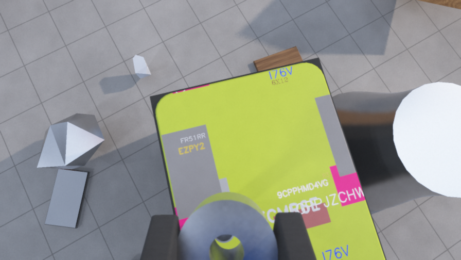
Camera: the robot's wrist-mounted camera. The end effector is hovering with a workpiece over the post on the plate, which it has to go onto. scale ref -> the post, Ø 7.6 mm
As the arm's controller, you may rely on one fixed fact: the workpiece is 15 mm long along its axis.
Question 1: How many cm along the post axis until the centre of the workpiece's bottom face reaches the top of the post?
Can't tell exactly from nearly end-on: roughly 0.00 to 0.60 cm. A look from the side would settle it.
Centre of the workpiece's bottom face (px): (228, 234)

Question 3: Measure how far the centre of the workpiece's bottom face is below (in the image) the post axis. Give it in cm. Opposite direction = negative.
0.02

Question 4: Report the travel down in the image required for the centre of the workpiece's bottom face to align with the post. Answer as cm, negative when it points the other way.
-0.02
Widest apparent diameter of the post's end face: 20 px
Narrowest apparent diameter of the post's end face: 19 px
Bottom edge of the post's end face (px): (223, 241)
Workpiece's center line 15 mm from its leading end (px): (226, 252)
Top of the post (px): (223, 231)
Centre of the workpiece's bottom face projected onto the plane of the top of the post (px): (228, 232)

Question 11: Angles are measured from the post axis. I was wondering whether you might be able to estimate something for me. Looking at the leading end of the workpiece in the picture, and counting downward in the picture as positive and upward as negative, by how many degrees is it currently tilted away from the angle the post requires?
-2.1°
